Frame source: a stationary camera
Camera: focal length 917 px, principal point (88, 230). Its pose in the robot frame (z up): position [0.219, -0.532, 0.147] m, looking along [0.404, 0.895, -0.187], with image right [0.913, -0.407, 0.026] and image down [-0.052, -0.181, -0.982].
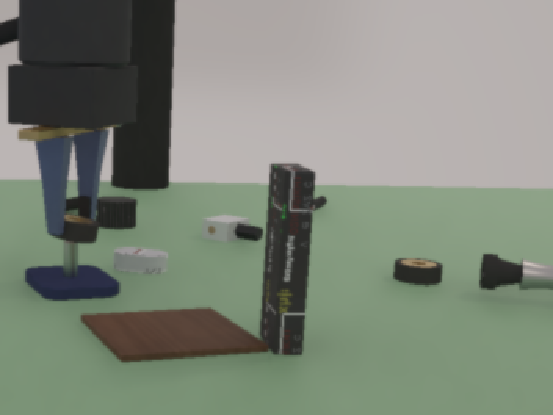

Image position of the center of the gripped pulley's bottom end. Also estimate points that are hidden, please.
(71, 237)
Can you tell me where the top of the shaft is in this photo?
(71, 242)
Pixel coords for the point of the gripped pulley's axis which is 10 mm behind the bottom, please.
(74, 222)
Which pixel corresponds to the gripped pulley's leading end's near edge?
(71, 242)
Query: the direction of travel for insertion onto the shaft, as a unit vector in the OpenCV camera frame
[-0.03, 0.98, 0.19]
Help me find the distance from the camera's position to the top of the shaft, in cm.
58.7 cm
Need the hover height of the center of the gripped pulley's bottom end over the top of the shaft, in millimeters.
2.8 mm
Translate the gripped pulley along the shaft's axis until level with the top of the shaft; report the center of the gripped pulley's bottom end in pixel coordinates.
(71, 241)
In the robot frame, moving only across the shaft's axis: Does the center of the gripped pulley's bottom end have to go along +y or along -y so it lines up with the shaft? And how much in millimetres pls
Can't tell exactly from this view: somewhere between 10.0 mm -y and 0.0 mm. A closer look or another angle would help.
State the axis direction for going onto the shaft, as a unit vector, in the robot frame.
[0.00, 0.00, -1.00]
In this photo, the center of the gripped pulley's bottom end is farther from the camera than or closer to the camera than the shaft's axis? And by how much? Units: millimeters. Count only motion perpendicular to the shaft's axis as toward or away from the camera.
Hard to tell from this view: probably between 4.0 mm closer and 17.0 mm farther. A closer look or another angle would help.
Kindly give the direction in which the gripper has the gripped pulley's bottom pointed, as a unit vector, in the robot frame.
[-0.15, 0.06, -0.99]
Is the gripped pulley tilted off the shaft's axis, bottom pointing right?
no
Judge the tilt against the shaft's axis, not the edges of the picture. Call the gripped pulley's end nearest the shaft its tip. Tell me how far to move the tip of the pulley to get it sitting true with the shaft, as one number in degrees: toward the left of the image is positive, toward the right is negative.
-10°
